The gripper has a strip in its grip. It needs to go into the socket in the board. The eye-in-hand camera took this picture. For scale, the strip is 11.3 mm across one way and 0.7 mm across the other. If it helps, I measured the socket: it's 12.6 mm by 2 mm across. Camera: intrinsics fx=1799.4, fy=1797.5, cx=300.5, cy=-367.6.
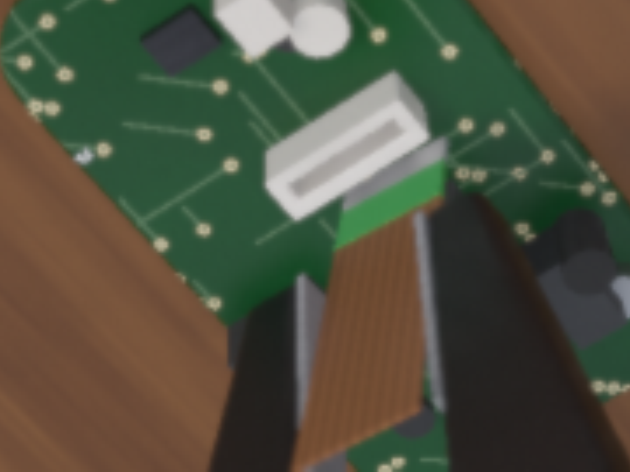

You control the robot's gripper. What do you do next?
Swing the strip's back end 8 deg right and 6 deg farther from the camera, pivoting on its leading end. Shift the strip 0.48 cm left and 0.12 cm farther from the camera. Then guide it straight in.

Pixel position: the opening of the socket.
[346, 161]

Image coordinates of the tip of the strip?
[397, 165]

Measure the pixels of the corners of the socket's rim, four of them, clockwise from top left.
[287, 186], [394, 120], [406, 135], [299, 201]

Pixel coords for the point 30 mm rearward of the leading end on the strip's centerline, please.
[367, 363]

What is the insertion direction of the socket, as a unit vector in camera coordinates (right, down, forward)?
[-0.02, -0.32, 0.95]

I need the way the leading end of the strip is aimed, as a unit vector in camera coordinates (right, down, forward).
[0.13, -0.23, 0.96]

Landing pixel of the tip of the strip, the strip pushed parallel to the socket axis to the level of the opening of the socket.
[394, 145]
